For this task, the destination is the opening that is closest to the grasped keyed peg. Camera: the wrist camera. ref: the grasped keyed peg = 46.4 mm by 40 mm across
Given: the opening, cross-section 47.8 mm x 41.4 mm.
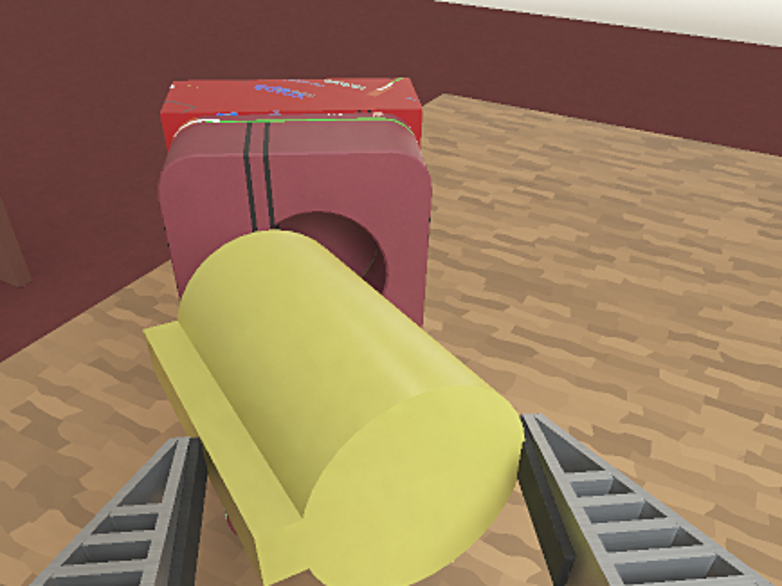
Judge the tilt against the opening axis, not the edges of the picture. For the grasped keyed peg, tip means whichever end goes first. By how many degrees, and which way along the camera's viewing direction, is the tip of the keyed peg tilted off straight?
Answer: 6.4° away from the camera

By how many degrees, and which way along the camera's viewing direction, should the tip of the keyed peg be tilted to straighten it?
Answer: 6.4° toward the camera

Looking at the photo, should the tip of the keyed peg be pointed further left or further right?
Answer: It should be pointed further right.

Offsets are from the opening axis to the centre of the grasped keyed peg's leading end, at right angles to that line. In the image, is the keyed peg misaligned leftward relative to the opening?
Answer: Yes

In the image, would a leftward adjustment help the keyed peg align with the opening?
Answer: No

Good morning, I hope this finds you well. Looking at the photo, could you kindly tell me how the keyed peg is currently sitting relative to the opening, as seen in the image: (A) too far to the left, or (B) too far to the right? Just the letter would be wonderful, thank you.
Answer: A

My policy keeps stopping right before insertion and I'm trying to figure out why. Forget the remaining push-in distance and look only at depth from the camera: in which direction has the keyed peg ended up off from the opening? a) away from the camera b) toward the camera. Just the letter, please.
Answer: b

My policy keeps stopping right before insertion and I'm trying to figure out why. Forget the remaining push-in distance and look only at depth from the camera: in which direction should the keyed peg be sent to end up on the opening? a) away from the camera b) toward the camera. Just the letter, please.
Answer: a
